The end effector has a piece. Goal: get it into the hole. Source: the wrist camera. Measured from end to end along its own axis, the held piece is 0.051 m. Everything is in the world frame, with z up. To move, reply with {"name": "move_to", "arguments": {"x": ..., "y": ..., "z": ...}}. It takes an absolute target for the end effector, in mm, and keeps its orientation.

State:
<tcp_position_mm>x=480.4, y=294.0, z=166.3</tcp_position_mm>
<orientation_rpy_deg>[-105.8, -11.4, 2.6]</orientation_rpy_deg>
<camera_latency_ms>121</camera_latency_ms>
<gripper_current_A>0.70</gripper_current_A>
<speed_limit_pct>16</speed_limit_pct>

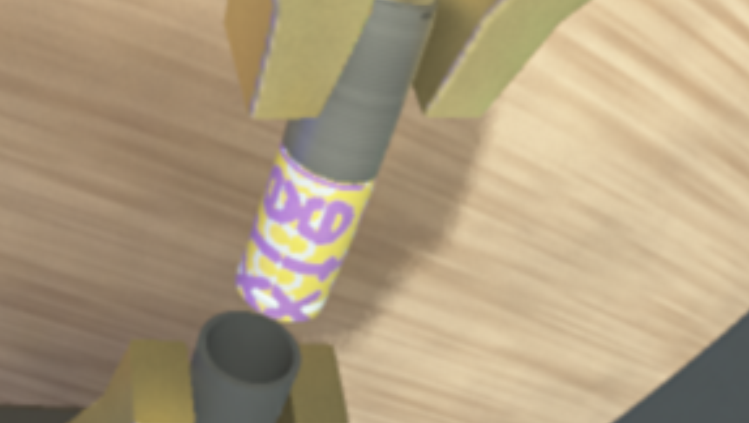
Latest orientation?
[-105.8, -11.4, 2.6]

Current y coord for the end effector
294.0 mm

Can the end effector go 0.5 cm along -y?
{"name": "move_to", "arguments": {"x": 480.4, "y": 289.0, "z": 166.3}}
